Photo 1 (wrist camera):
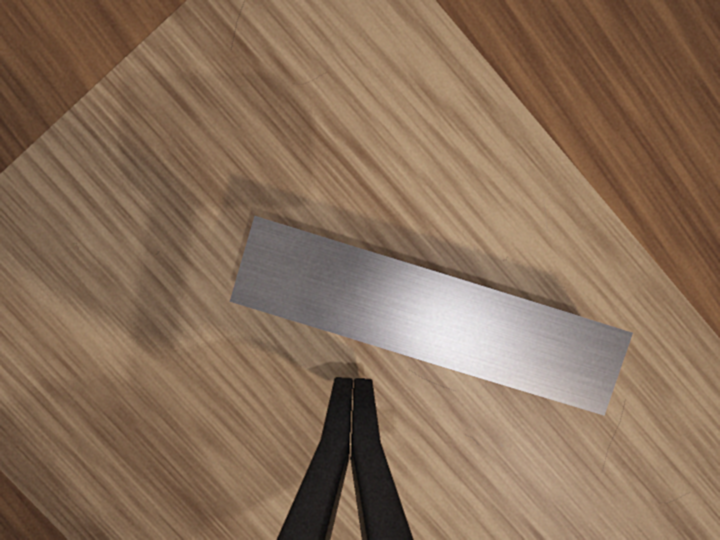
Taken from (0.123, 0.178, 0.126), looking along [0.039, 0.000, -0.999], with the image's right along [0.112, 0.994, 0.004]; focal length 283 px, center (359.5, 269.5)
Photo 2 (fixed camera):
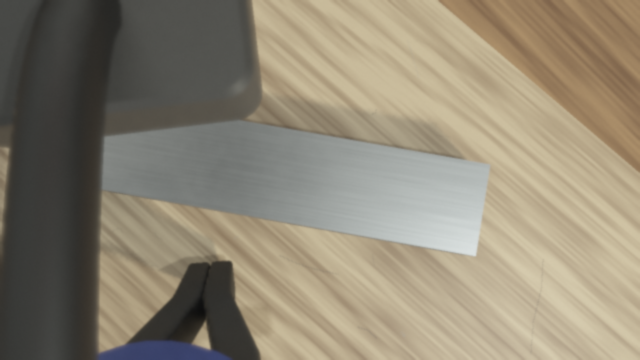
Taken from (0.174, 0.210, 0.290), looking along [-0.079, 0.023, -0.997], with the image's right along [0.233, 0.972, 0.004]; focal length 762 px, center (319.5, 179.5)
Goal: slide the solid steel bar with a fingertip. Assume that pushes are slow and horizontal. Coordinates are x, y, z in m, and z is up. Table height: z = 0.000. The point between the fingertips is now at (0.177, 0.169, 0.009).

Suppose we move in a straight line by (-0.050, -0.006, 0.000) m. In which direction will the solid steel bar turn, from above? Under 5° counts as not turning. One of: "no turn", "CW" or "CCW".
CW

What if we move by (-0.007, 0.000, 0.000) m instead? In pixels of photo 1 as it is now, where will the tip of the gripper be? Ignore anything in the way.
(351, 372)
